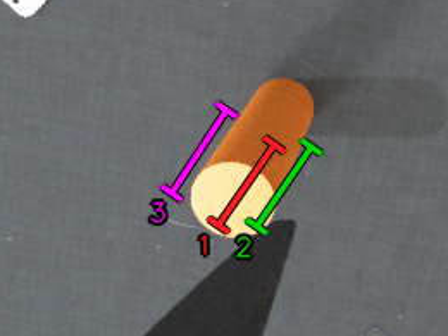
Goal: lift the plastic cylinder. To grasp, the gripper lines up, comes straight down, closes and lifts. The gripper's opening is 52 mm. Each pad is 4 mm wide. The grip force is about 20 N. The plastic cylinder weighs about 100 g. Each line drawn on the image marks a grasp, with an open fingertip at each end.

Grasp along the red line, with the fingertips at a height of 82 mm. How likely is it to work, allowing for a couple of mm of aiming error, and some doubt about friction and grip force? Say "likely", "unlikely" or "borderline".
likely
